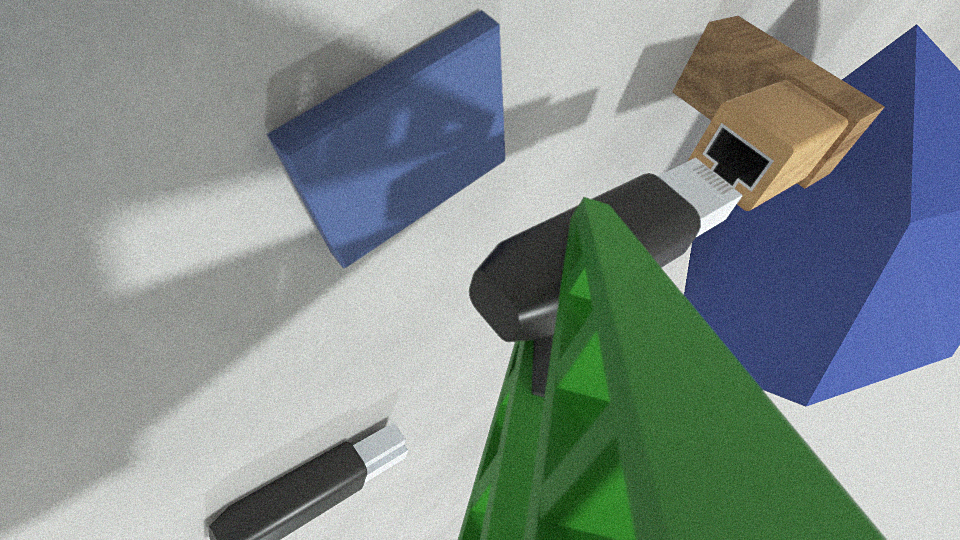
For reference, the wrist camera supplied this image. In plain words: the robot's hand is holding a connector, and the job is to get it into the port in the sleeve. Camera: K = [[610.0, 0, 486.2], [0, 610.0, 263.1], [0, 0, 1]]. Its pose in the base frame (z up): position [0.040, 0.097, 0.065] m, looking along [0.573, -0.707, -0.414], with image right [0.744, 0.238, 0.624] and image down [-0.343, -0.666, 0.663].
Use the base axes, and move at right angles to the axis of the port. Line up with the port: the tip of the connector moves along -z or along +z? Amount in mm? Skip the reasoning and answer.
-z, 2.4 mm
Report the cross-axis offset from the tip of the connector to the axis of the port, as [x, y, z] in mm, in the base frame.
[0.0, 2.5, -2.4]
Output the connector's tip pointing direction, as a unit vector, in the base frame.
[1.00, 0.07, 0.02]
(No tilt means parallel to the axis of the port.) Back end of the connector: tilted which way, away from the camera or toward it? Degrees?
Away from the camera, 4°
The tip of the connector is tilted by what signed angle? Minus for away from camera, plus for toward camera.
+4°
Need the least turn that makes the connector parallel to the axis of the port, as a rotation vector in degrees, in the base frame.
[0, 1, -4]
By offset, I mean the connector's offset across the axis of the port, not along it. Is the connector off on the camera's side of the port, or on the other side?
the other side
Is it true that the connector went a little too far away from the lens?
Yes
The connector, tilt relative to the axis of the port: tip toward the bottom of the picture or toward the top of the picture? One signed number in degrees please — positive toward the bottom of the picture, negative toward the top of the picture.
-1
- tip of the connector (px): (711, 188)
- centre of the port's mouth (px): (736, 157)
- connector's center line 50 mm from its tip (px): (521, 290)
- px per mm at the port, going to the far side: 4.6
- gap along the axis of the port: 10.9 mm
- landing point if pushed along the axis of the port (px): (739, 173)
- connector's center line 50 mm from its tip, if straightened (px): (530, 280)
